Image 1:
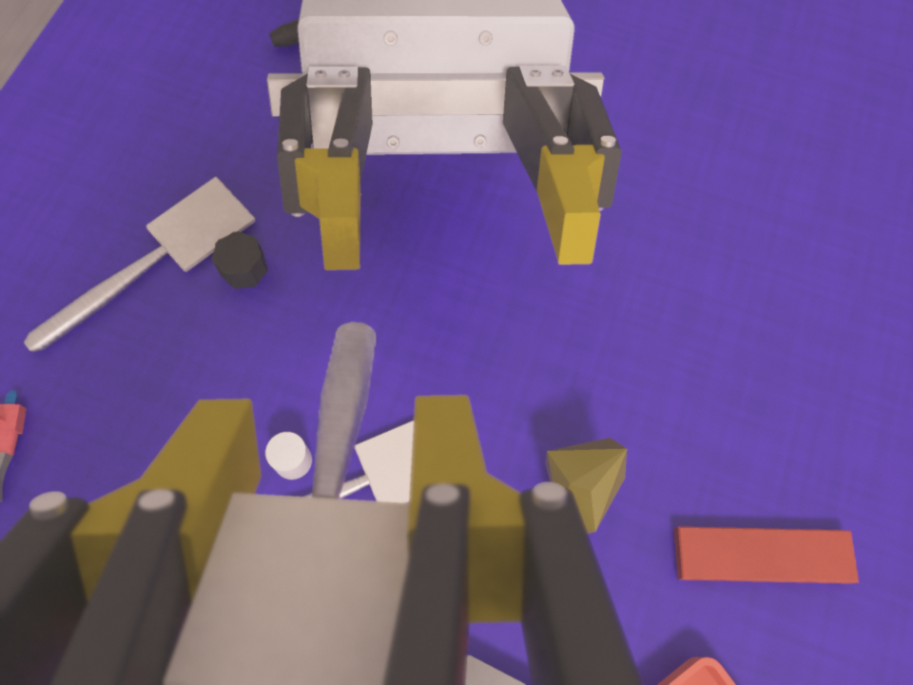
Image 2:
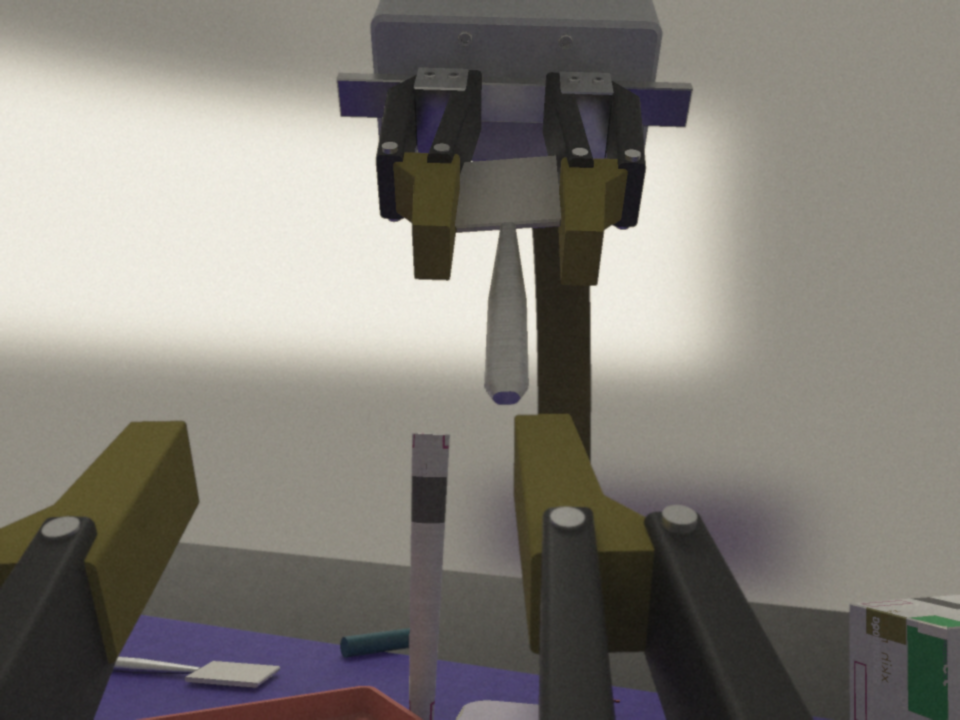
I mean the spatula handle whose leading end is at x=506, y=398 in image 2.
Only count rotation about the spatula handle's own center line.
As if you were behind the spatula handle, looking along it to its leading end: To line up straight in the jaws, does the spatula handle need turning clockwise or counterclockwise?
counterclockwise
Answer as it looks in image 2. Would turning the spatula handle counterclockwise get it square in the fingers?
no
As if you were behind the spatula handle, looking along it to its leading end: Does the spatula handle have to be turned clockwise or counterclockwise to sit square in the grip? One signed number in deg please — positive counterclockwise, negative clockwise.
6.1
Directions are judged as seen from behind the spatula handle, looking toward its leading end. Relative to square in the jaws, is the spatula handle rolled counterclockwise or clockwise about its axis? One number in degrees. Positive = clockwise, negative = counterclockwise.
6.1
